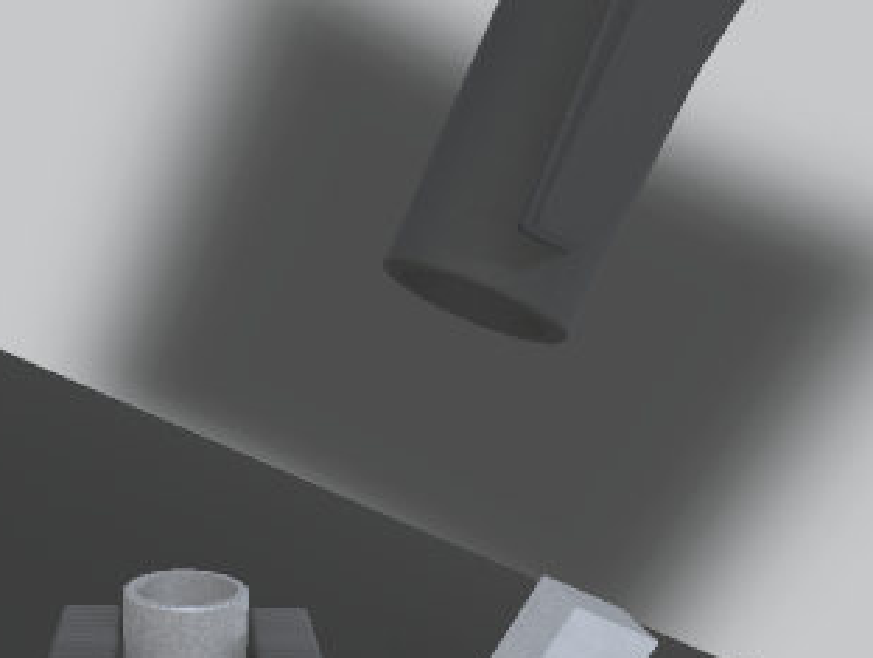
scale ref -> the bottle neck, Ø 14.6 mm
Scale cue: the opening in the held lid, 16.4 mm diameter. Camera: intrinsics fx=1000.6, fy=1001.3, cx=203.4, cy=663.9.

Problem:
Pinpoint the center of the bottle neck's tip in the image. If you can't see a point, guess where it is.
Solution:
[186, 588]
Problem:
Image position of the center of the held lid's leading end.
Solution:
[472, 304]
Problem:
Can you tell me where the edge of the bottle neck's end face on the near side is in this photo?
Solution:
[177, 608]
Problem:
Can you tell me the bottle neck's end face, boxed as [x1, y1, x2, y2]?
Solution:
[123, 569, 248, 608]
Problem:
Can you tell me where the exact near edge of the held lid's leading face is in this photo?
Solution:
[495, 290]
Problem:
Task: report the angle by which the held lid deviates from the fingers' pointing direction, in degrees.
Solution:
0°
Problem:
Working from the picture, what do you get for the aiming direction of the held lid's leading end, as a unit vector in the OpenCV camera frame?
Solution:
[-0.39, 0.89, 0.23]
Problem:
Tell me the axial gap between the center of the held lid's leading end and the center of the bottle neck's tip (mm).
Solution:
32 mm
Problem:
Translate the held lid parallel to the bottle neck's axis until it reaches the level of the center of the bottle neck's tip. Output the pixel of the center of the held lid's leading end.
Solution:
[439, 591]
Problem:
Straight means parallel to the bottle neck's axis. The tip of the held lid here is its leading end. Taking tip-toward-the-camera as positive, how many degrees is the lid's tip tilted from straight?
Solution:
11 degrees
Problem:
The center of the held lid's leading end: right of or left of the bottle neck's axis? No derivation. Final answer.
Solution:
Right
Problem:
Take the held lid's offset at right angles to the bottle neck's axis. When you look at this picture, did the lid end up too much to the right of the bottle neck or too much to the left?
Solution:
right
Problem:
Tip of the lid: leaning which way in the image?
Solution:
Left
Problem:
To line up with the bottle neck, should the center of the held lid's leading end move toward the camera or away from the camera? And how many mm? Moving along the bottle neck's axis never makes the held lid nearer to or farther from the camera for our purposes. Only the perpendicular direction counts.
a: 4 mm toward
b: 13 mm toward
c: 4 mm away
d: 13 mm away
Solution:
a
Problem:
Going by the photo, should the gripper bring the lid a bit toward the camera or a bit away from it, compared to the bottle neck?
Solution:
A bit toward the camera, 4 mm.
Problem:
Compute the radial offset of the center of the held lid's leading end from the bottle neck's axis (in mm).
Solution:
30 mm
